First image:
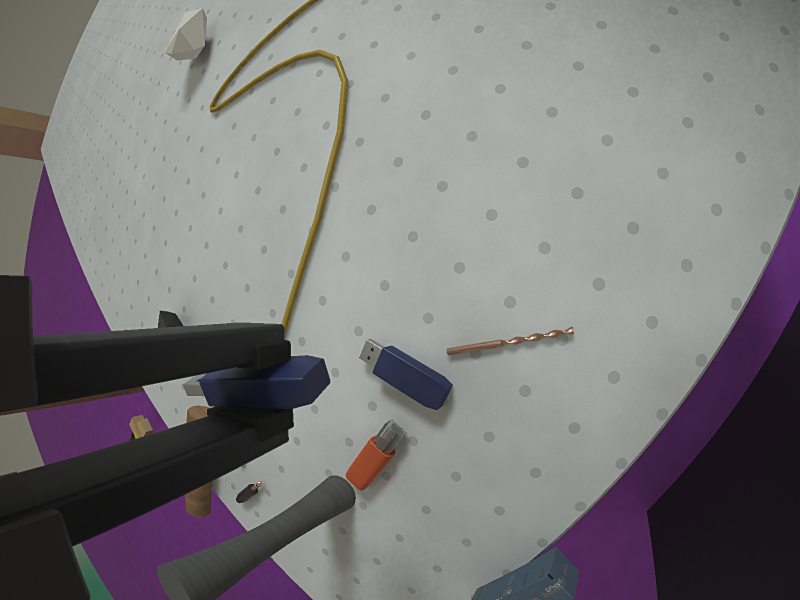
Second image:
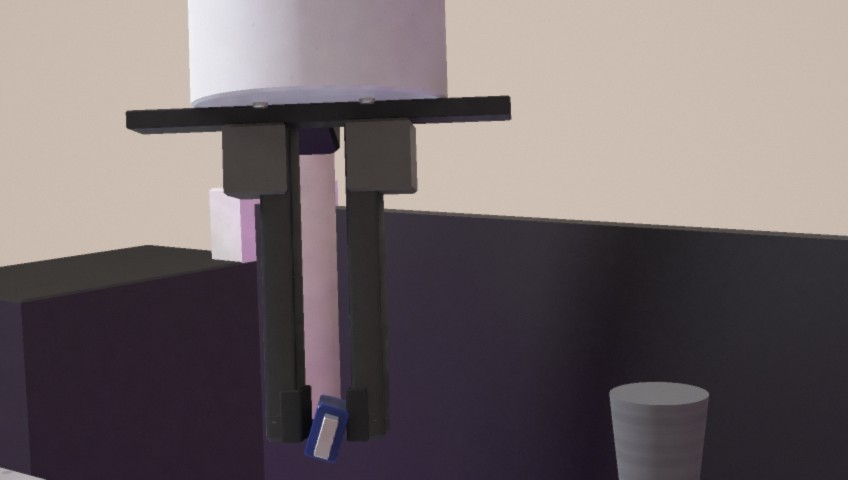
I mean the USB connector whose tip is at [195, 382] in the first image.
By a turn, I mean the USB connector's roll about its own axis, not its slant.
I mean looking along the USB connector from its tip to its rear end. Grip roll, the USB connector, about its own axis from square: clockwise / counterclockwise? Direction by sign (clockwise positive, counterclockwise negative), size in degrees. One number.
17.6
